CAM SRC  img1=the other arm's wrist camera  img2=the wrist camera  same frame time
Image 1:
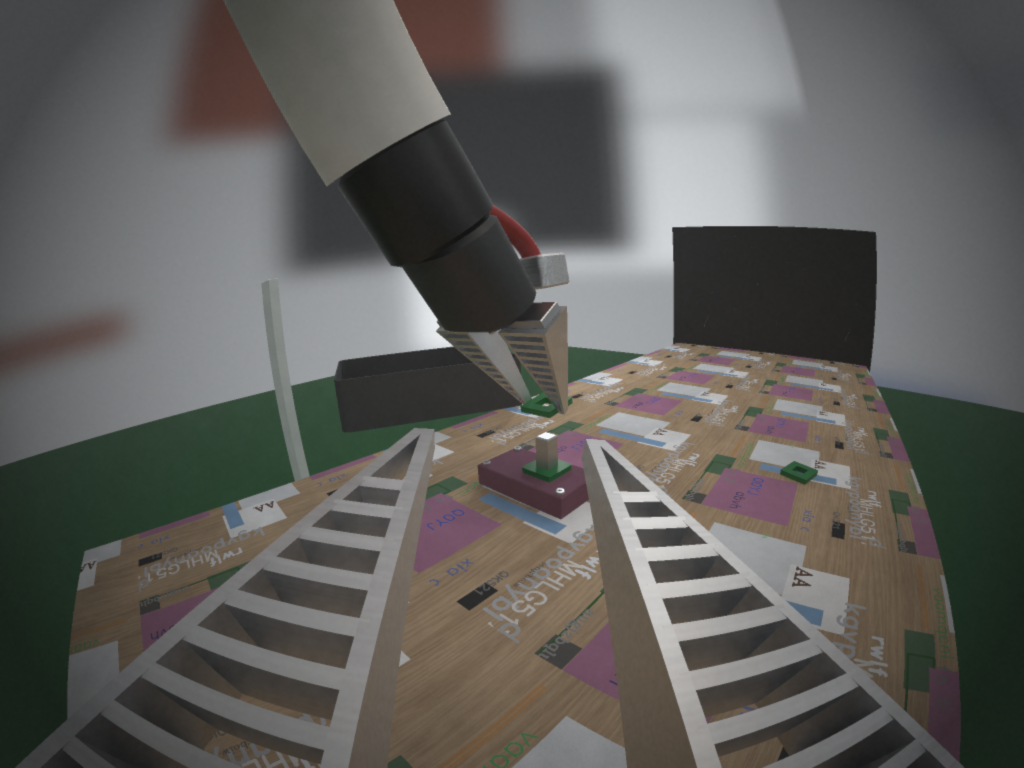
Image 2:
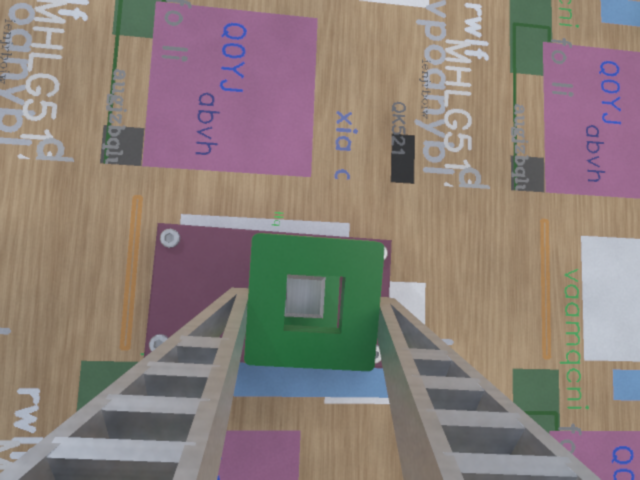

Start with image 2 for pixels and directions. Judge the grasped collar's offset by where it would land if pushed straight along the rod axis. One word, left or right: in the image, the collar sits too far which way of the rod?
right
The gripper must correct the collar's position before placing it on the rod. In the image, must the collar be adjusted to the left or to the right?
To the left
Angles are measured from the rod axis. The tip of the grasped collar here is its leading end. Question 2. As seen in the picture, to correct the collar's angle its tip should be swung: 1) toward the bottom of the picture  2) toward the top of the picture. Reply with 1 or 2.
1
